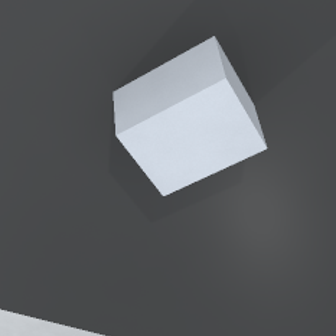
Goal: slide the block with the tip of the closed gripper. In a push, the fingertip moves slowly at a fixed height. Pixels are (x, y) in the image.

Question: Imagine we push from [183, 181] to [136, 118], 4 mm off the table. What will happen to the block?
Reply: It slides, and turns clockwise by about 40° (seen from above).
